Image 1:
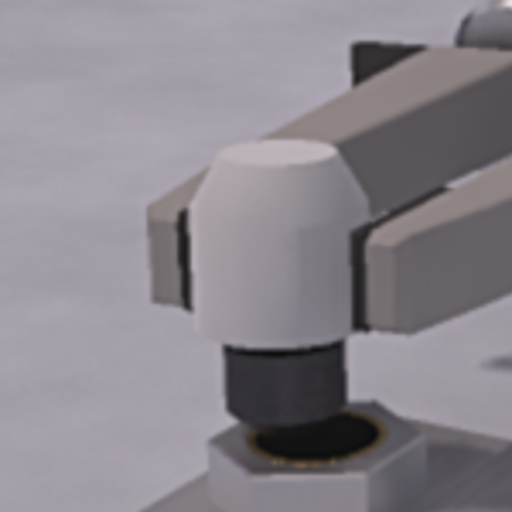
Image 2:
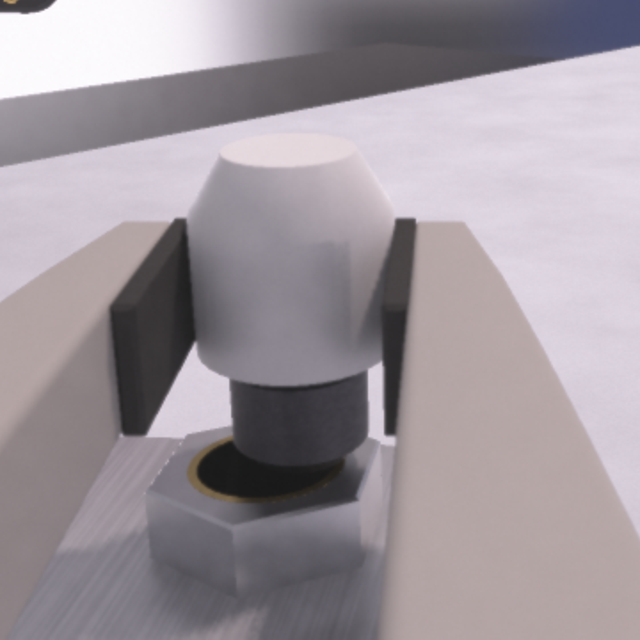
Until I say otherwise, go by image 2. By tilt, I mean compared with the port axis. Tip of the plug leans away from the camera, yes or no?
Yes

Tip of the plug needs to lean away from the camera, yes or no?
No

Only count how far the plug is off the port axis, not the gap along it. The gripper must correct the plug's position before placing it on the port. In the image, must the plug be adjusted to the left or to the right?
To the left
